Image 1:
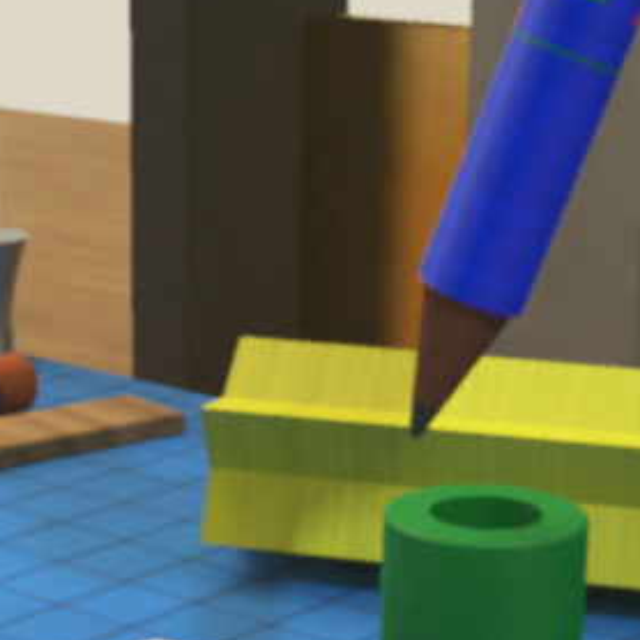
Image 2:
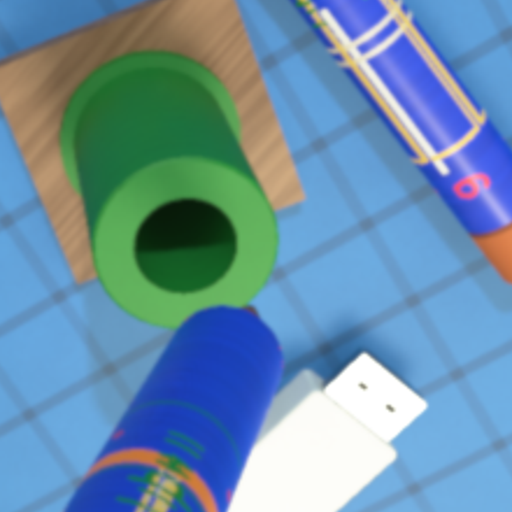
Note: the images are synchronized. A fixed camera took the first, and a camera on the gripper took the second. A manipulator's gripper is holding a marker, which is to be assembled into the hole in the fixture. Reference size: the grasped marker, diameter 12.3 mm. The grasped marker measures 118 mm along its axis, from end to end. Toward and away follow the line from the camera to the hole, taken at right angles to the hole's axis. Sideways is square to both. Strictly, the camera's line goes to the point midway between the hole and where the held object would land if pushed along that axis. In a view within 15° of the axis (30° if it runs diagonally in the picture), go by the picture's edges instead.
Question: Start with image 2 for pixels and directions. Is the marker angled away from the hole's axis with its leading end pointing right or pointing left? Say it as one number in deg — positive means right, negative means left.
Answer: 15
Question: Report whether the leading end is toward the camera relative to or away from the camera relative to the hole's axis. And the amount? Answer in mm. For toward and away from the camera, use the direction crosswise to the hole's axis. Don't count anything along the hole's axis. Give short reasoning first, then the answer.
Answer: Image 2: leading end at [250, 309], hole at [185, 246]
Image 1: leading end at [413, 436], hole at [486, 512]
Let g be the gap along the axis, d the offset away from image 2's camera, and s the offset to the right in image 2
s ≈ 4.7 mm
In image 2 it looks 9.6 mm out along the axis: 0.4 g + 0.92 d - 0.03 s = 9.6
In image 1 it looks 8.1 mm out along the axis: 0.96 g + 0.21 d - 0.21 s = 8.1
Solving: g = 7.9 mm, d = 7.2 mm
=> 7.2 mm away
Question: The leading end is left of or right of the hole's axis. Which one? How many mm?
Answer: 4.7 mm right
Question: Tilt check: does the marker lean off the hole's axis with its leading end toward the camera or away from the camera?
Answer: Away
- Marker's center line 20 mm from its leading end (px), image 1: [479, 269]
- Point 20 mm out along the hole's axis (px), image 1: [493, 336]
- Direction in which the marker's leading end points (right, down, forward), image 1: [-0.36, 0.90, 0.25]
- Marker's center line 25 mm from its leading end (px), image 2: [212, 385]
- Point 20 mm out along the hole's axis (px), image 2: [208, 314]
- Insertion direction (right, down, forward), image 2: [0.04, -0.38, 0.92]
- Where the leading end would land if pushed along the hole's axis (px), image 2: [240, 283]
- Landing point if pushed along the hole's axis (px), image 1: [411, 504]
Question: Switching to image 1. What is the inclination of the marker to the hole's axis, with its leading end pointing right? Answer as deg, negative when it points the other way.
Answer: -19
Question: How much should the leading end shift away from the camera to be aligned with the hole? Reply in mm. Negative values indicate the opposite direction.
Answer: -2.0
